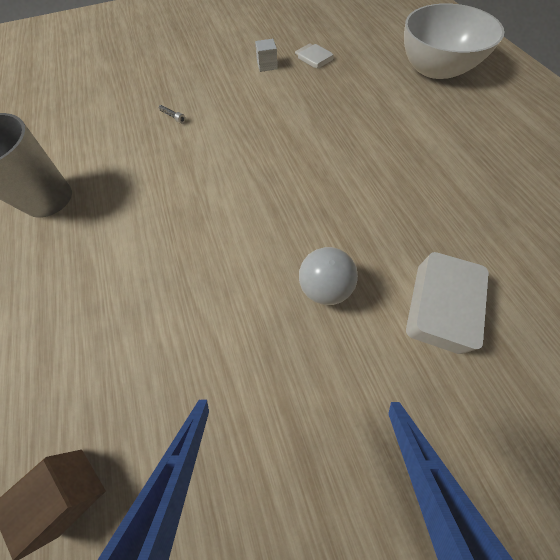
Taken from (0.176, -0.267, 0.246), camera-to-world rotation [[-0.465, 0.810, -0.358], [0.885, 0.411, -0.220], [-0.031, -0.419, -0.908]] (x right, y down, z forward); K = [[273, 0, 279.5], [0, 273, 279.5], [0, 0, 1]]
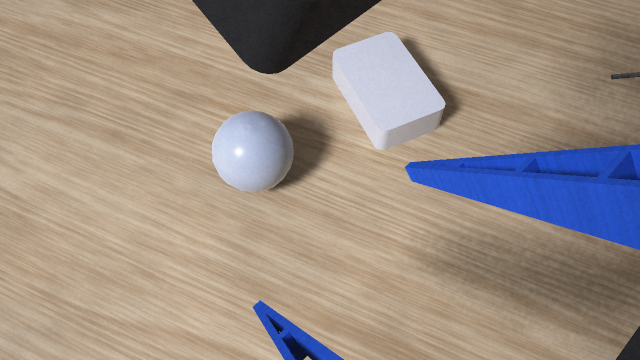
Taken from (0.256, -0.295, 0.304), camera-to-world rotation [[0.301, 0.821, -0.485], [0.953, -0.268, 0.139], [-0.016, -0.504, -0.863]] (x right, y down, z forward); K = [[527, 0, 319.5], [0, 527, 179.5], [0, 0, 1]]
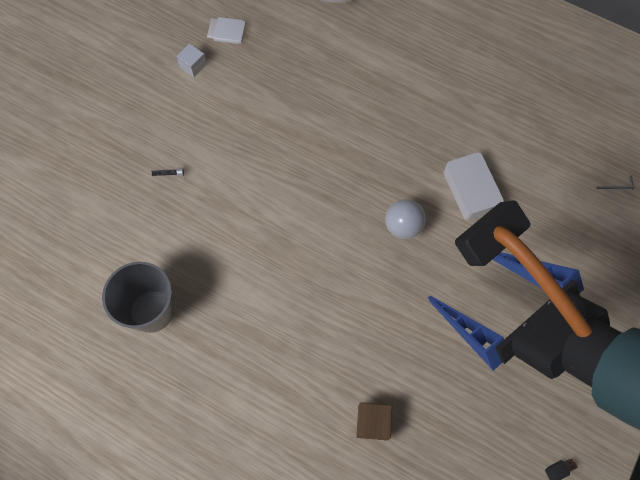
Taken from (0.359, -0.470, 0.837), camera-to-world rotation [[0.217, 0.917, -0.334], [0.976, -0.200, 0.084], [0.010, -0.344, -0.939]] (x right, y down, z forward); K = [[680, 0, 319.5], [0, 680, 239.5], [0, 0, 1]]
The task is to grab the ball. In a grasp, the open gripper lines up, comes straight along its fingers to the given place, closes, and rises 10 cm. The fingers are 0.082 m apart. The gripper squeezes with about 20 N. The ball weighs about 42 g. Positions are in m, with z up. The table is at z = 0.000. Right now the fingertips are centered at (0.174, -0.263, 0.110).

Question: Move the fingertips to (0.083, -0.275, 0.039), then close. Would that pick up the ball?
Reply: No.

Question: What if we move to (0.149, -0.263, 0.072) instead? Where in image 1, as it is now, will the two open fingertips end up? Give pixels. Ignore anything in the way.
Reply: (247, 365) and (382, 366)

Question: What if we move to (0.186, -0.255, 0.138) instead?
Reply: (185, 453) and (431, 457)
